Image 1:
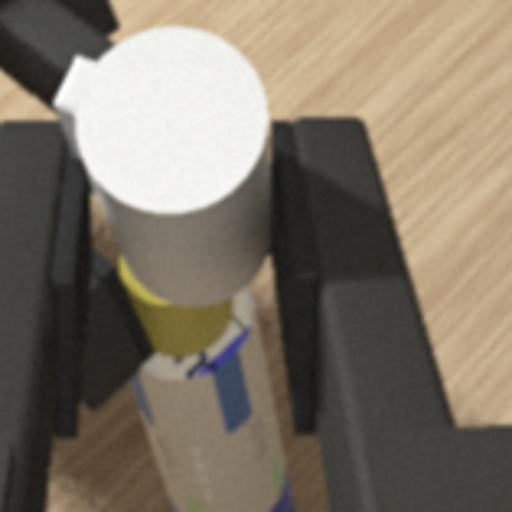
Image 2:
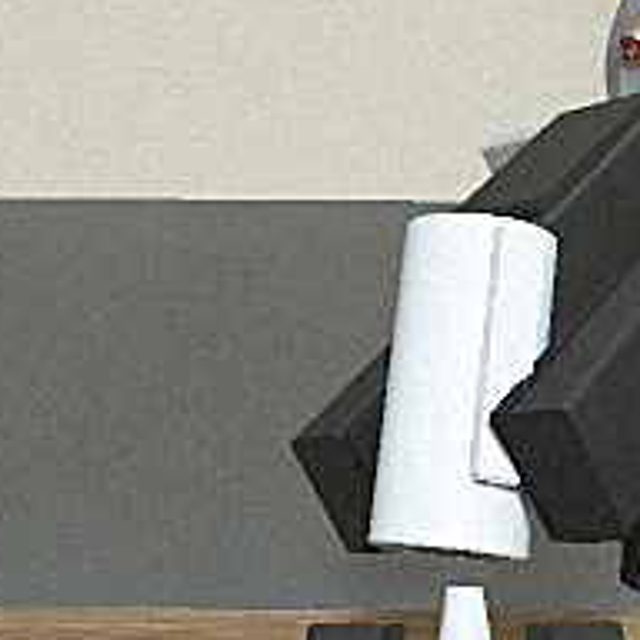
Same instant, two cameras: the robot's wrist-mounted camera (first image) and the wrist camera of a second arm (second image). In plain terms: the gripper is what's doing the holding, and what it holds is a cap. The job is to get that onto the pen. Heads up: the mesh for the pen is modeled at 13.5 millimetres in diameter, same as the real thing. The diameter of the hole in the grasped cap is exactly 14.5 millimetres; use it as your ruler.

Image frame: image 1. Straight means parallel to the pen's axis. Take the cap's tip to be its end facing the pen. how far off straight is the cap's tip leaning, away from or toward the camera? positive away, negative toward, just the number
+14°

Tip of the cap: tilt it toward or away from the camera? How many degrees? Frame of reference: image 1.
Toward, 14°

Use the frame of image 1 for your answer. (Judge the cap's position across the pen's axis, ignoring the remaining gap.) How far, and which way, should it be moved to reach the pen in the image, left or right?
4 mm left

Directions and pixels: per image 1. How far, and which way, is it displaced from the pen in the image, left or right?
4 mm right

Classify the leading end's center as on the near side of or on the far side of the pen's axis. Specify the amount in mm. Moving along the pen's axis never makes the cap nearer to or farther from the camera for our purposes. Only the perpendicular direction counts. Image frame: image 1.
near side, 4 mm
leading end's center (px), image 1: (195, 226)
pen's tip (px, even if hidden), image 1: (159, 223)
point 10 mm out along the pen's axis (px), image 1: (147, 178)
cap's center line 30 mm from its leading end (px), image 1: (176, 143)
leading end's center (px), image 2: (447, 553)
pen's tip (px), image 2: (464, 590)
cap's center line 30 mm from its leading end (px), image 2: (474, 297)
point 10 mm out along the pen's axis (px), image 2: (463, 498)
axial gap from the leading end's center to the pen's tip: 3 mm
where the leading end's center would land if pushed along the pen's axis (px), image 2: (447, 581)
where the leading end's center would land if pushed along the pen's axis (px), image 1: (198, 240)
